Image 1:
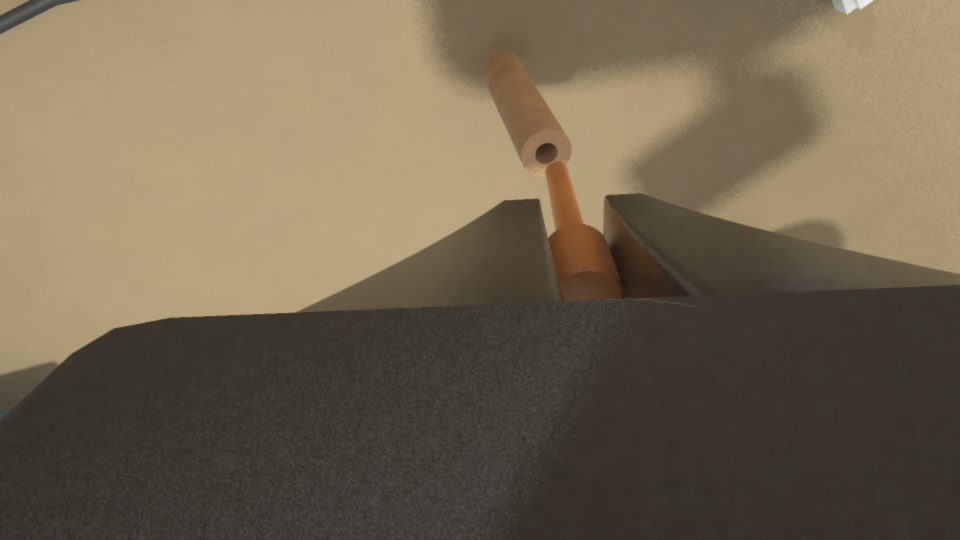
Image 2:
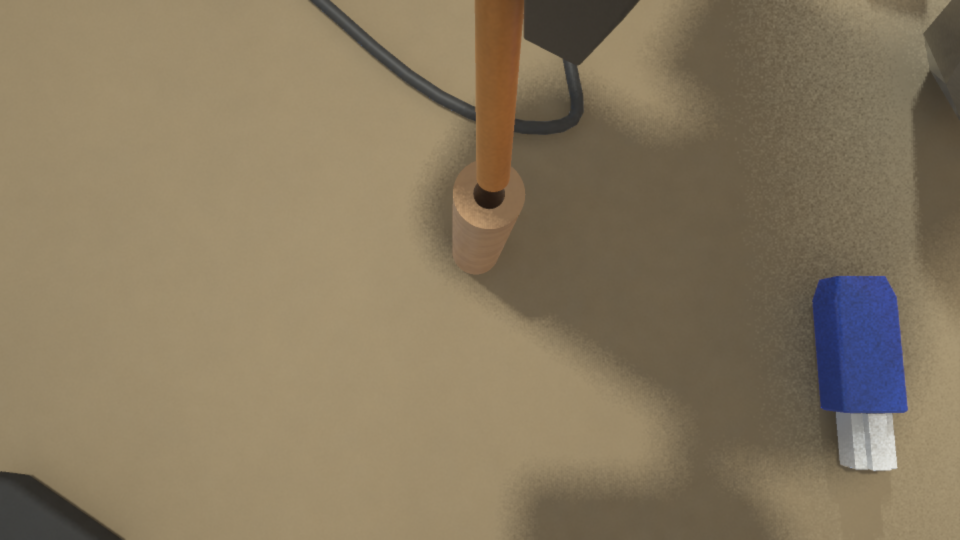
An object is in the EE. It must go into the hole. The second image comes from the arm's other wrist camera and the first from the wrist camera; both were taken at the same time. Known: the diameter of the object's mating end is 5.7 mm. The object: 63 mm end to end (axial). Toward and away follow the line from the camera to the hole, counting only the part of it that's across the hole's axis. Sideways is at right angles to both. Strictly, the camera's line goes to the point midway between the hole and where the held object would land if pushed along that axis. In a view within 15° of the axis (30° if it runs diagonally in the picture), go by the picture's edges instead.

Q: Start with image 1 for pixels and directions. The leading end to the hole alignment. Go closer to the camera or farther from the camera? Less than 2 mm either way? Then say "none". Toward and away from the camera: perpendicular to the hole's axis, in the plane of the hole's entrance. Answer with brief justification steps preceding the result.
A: Image 1: leading end at (556, 172), hole at (546, 153)
Image 2: leading end at (493, 177), hole at (489, 193)
Let g be the gap along the axis, d the offset away from image 1's camera, and s the offset to the right in image 1
s ≈ 0.0 mm
In image 1 it looks 5.3 mm out along the axis: 0.52 g + 0.86 d = 5.3
In image 2 it looks 2.8 mm out along the axis: 0.27 g - 0.96 d + 0.06 s = 2.8
Solving: g = 10.2 mm, d = 0.0 mm
Answer: none
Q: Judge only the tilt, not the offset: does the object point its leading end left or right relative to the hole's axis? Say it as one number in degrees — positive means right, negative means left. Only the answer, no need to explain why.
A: 5
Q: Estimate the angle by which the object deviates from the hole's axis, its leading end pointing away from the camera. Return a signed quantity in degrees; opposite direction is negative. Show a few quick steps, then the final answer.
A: If it were straight, the object would be seen about 33° from end-on
It's seen about 19° from end-on
Its back end leans 33 - 19 = 14° closer to the camera, so its leading end points farther from the camera
Answer: 14
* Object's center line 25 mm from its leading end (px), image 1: (565, 210)
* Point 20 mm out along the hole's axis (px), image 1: (567, 192)
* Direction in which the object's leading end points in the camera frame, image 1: [0.04, -0.46, 0.89]
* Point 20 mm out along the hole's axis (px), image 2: (497, 159)
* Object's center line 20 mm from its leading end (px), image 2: (495, 101)
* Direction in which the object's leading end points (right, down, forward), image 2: [0.00, 0.39, 0.92]
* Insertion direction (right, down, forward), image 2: [-0.05, 0.14, 0.99]
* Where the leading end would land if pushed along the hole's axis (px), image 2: (489, 193)
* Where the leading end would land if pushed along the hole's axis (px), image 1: (546, 153)
